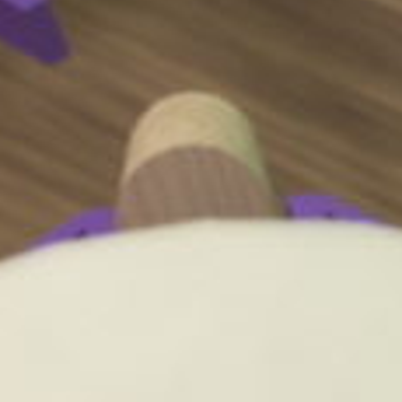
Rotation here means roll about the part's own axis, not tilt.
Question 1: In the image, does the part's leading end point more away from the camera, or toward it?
away

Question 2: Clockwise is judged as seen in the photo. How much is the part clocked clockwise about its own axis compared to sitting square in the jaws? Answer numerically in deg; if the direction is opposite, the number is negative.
-13.7

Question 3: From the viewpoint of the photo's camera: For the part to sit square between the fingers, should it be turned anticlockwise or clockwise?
clockwise

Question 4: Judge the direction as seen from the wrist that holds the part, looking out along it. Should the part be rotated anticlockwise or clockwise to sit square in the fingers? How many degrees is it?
clockwise, 13.7 degrees
